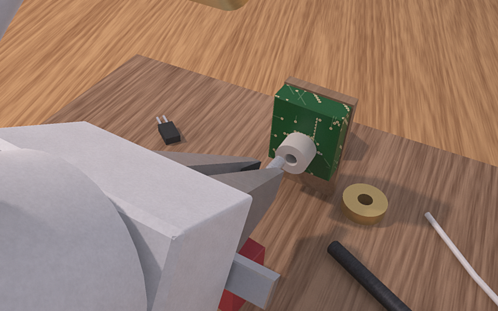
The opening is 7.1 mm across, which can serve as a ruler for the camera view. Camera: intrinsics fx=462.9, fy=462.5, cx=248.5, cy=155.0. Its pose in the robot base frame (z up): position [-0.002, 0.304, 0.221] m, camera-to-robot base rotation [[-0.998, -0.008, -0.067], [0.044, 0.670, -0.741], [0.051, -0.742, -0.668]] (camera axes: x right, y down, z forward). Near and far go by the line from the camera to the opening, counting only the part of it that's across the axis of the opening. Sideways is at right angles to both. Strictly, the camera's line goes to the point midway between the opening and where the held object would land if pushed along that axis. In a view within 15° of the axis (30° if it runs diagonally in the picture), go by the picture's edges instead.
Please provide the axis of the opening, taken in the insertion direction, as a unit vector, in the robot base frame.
[-0.53, -0.85, 0.00]
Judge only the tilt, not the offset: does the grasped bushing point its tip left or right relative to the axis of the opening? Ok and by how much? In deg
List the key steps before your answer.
Tip at (280, 160)
10 mm back along its center line: (270, 171)
If it were straight, that would be at (272, 171)
The difference has a component of 1.4 px left
At about 1.84 px/mm, that's 1.4 / 1.84 = 0.8 mm
Its rear end leans asin(0.8 / 10) = 5° that way, so its tip points right
Final answer: Right, 5°
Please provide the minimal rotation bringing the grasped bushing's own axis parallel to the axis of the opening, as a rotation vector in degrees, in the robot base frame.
[2, -1, 6]
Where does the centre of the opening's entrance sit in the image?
(290, 159)
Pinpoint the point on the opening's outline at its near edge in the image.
(293, 156)
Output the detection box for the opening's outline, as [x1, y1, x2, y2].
[285, 154, 296, 165]
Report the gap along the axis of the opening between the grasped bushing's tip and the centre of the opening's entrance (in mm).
6.1 mm
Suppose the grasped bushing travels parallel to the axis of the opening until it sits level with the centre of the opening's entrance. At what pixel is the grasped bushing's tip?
(285, 154)
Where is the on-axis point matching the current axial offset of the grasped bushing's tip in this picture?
(285, 166)
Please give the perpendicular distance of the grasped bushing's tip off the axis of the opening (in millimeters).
4.3 mm
